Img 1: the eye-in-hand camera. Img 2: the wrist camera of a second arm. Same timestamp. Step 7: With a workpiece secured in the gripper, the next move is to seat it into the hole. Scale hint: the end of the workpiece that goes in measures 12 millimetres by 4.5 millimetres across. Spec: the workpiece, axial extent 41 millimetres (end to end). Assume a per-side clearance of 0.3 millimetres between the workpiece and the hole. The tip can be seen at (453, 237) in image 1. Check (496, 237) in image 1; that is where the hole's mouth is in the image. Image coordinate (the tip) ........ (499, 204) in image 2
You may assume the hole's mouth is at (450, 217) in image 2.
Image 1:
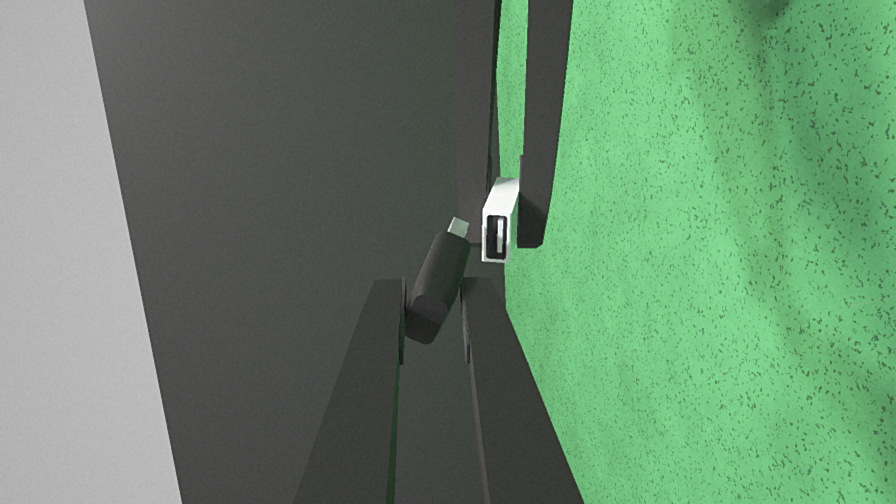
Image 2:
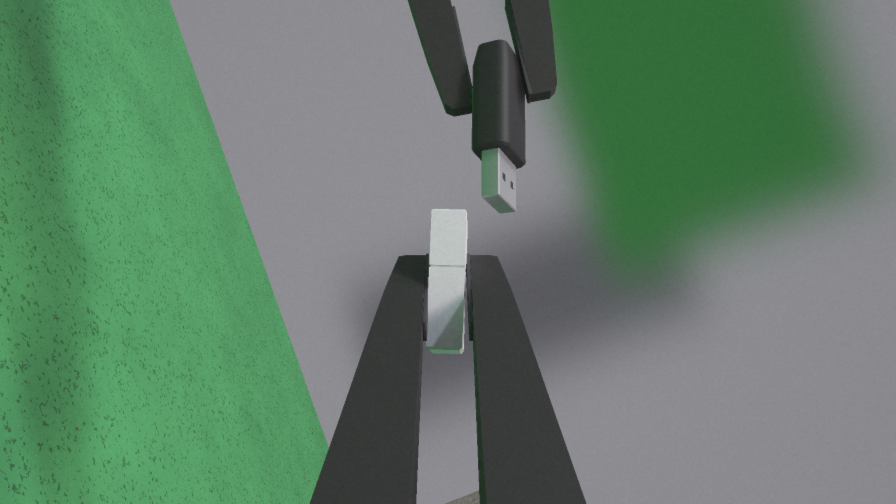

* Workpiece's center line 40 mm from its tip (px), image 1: (425, 318)
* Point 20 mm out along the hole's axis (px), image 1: (486, 267)
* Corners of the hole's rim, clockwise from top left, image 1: (487, 215), (506, 216), (504, 258), (486, 257)
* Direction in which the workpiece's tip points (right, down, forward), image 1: [0.17, -0.48, 0.86]
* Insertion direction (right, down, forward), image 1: [0.19, -0.39, 0.90]
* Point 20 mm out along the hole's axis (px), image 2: (453, 137)
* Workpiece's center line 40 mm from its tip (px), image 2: (499, 57)
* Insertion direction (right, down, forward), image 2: [-0.04, 0.98, -0.20]
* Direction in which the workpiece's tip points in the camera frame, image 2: [-0.02, 0.96, -0.29]
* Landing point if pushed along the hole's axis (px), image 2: (498, 217)
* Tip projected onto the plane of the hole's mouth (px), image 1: (455, 232)

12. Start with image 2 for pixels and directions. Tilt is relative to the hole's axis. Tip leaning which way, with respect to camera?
Toward the camera.

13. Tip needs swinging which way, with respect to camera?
Away from the camera.

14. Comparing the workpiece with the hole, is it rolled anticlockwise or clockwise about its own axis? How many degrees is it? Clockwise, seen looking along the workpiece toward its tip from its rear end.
Clockwise, 23 degrees

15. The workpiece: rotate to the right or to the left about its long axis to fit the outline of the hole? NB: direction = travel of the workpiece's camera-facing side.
Right

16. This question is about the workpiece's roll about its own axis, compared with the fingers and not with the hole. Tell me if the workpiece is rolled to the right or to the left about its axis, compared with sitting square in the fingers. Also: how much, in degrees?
Left, 22 degrees

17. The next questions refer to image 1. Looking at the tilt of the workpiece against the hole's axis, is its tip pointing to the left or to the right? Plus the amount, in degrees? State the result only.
Left, 3 degrees

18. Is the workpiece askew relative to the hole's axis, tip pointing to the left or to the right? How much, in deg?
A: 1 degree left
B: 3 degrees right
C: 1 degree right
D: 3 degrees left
D
